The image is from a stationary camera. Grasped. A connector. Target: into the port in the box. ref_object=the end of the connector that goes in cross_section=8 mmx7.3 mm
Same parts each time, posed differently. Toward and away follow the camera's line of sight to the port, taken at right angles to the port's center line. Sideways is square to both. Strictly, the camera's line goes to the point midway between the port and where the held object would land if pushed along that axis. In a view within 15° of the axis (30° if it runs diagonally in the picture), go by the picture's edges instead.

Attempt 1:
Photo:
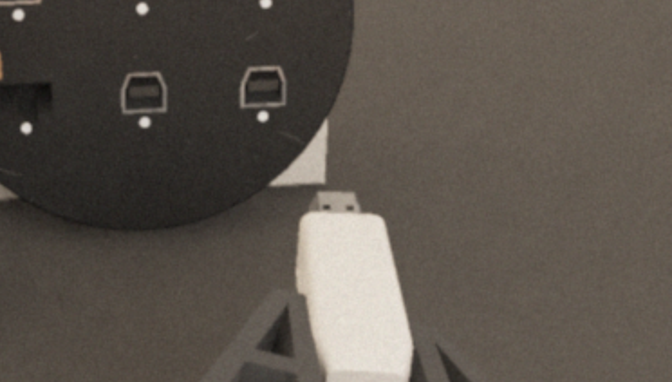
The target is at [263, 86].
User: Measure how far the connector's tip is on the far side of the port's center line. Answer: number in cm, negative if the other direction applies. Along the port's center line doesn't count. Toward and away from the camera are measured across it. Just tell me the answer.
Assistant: -0.17
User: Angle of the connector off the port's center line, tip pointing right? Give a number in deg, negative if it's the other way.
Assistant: +8.5
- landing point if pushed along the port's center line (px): [264, 78]
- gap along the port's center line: 6.67 cm

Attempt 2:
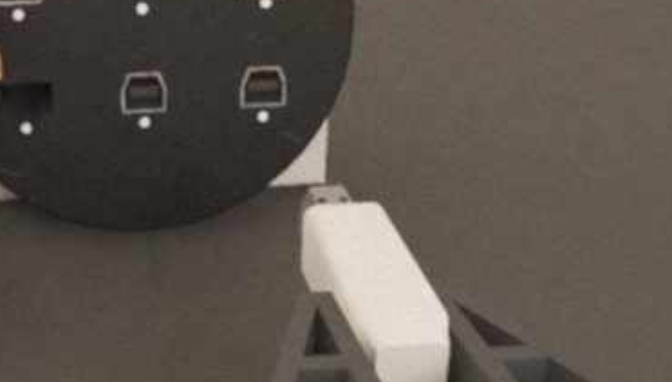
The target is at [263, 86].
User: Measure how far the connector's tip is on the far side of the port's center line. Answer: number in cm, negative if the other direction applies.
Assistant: 0.00
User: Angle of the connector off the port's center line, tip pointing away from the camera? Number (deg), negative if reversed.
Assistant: 0.0
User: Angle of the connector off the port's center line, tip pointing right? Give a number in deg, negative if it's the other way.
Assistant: 0.0
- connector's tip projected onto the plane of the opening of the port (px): [263, 86]
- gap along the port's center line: 6.02 cm

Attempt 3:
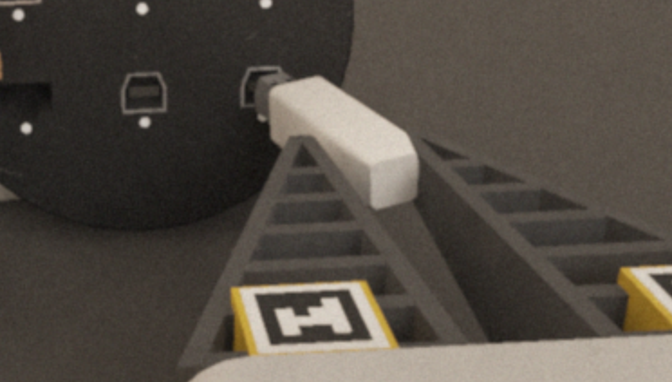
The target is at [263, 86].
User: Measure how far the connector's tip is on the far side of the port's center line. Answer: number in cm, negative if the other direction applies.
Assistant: +0.09
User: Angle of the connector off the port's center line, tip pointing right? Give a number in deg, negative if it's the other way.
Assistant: -13.0
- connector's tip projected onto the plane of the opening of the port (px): [270, 87]
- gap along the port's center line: 0.18 cm

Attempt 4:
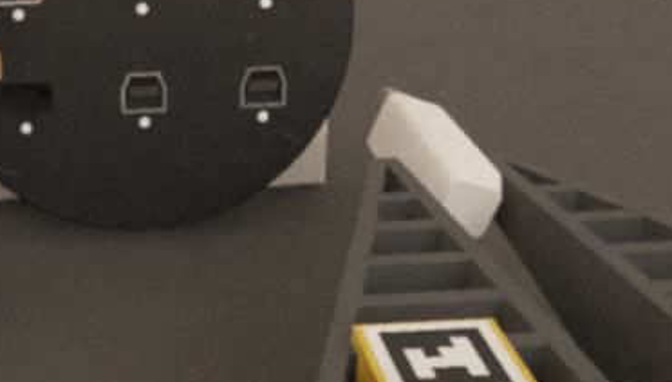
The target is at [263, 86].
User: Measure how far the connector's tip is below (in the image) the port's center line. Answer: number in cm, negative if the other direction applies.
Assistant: +0.15
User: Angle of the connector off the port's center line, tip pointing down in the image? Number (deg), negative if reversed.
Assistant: 0.0
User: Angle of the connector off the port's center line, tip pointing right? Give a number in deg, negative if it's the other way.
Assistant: 0.0
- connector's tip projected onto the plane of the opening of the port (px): [377, 92]
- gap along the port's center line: 0.84 cm

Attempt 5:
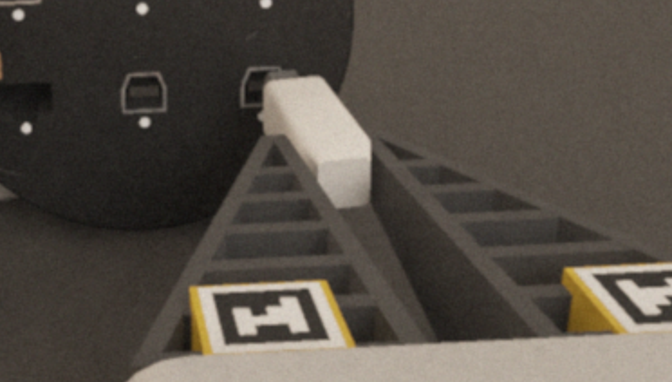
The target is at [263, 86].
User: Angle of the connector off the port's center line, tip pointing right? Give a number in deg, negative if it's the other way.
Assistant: -1.7
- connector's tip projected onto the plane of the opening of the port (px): [278, 83]
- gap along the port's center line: 0.27 cm

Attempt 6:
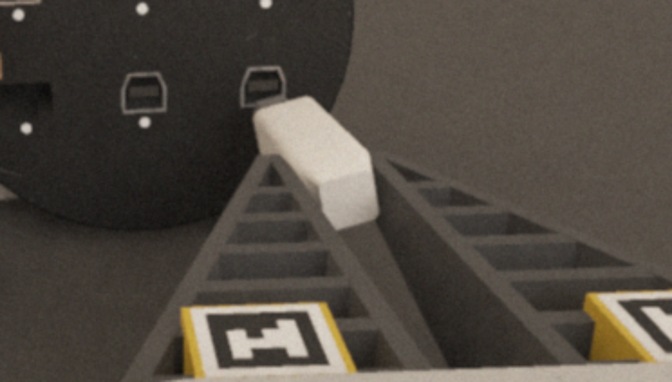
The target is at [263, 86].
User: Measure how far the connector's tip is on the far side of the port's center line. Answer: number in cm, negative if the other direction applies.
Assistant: +0.20
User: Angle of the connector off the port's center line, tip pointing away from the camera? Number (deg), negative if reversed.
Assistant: +1.4
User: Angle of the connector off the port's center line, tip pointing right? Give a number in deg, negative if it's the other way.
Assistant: -5.6
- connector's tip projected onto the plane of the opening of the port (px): [263, 96]
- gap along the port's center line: 1.07 cm

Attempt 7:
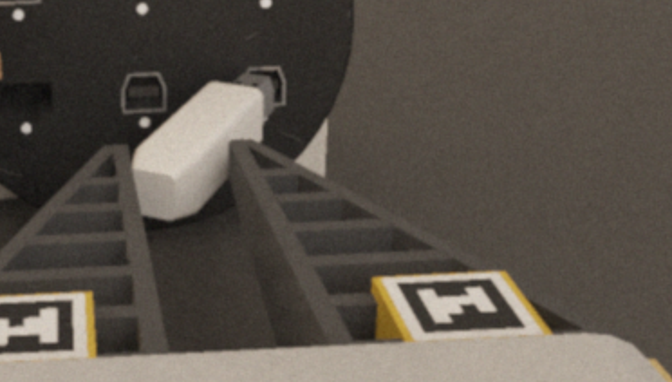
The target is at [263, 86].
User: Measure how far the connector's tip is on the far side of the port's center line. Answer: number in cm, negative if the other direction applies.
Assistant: -0.14
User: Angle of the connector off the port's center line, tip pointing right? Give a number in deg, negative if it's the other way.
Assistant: +28.6
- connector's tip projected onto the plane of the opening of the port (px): [253, 85]
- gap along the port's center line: 0.35 cm

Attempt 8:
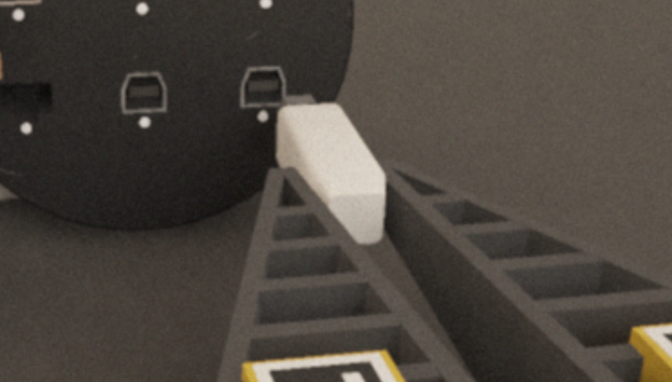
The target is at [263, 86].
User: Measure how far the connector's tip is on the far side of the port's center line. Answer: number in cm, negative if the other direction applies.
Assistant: +0.34
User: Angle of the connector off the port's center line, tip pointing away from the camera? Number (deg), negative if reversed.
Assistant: 0.0
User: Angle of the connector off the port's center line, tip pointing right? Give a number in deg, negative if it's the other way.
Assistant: 0.0
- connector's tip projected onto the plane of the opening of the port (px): [285, 92]
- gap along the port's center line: 1.25 cm
